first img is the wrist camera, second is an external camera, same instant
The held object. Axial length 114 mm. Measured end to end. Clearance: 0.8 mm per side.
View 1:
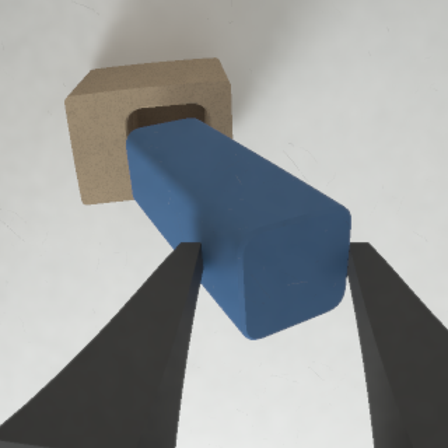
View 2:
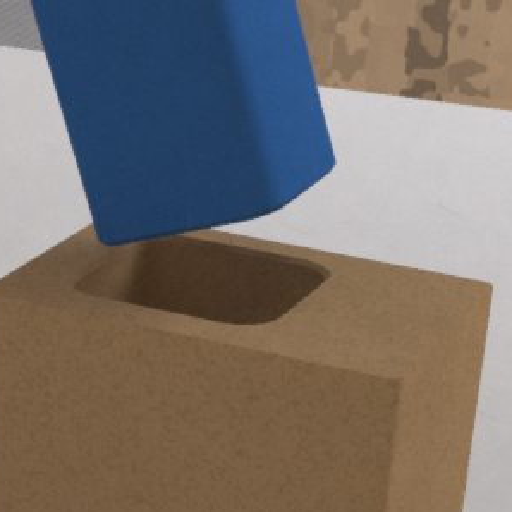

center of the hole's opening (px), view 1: (169, 145)
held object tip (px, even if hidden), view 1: (167, 161)
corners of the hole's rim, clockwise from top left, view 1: (125, 110), (207, 102), (212, 178), (134, 185)
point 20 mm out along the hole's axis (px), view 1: (169, 159)
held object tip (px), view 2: (219, 206)
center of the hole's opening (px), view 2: (200, 276)
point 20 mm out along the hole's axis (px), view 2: (208, 176)
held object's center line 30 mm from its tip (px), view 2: (178, 54)
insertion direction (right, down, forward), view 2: [-0.03, 0.91, 0.42]
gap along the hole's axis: 0.013 m
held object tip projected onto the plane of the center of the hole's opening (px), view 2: (213, 273)
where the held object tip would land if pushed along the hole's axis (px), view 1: (167, 151)
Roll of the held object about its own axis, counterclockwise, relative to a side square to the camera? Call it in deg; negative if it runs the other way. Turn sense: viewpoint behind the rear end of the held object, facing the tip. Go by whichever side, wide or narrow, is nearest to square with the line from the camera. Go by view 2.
-26
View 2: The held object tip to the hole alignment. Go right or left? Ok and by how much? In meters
left, 0.002 m
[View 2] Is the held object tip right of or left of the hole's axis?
right
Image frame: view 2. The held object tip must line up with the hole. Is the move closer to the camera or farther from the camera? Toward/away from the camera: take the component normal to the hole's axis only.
closer
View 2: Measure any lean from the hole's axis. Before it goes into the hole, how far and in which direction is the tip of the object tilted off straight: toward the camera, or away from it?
7° toward the camera
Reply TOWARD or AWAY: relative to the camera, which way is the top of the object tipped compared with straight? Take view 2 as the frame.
AWAY
